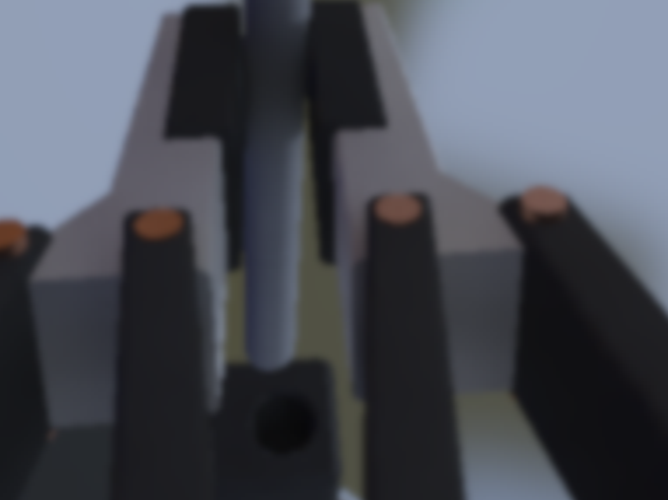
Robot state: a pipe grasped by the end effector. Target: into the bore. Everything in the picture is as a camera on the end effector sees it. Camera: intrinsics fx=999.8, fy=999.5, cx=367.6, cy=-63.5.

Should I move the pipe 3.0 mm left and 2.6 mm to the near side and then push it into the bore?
No. That move goes the wrong way. Shift the pipe 3.0 mm right and 2.6 mm to the near side. Then slide it straight in.
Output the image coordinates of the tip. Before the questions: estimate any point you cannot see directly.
(269, 346)
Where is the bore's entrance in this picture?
(283, 421)
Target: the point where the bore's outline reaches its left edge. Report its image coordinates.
(252, 422)
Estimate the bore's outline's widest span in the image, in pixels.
62 px
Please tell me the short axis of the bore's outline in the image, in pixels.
59 px
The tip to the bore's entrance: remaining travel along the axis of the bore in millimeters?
21.6 mm
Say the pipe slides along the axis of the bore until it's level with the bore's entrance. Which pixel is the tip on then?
(268, 409)
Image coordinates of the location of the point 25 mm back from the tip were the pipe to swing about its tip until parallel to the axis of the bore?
(271, 263)
